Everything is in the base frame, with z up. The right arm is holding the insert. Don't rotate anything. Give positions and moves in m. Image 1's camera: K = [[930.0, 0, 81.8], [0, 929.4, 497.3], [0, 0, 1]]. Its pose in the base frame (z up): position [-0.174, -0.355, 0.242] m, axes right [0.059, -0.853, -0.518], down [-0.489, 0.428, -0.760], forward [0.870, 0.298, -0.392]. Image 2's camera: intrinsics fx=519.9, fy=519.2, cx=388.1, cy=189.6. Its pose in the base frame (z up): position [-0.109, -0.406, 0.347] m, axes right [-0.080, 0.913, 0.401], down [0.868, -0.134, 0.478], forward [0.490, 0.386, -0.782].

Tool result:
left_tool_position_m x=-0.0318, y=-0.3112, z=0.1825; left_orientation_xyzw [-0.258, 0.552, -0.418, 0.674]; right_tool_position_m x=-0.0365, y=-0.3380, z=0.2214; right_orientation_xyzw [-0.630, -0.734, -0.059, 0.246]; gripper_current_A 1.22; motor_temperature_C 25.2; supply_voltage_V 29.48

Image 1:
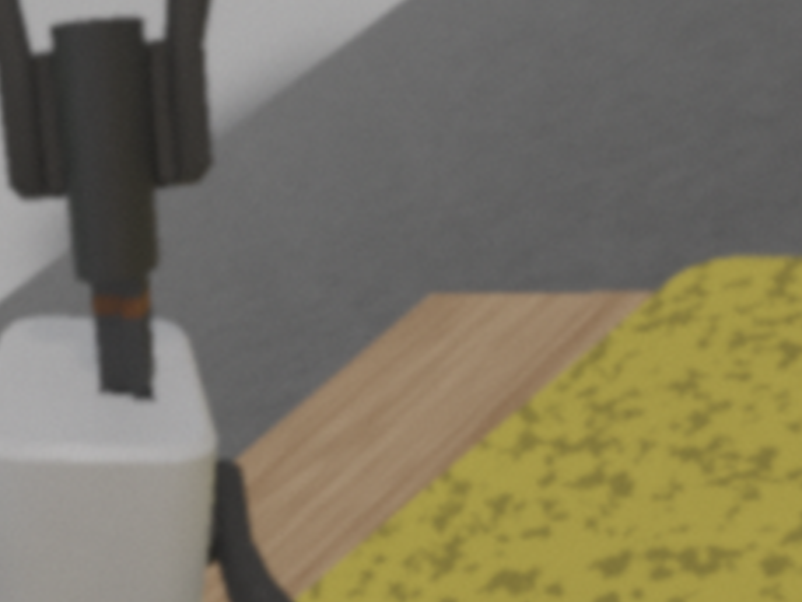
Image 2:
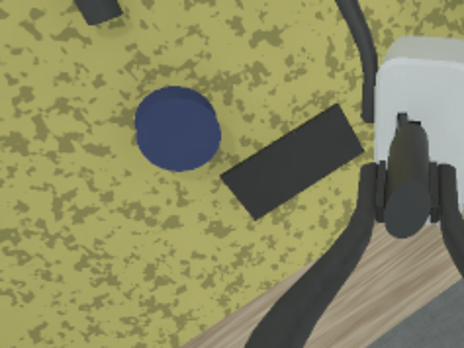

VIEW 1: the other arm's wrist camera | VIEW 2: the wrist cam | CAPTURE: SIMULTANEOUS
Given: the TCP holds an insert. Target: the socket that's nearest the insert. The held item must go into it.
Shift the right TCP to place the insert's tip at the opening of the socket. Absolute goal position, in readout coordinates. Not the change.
x=-0.0365, y=-0.3376, z=0.2209
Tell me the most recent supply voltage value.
29.48 V
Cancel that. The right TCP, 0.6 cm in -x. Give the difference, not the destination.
x=-0.0060, y=0.0000, z=0.0000
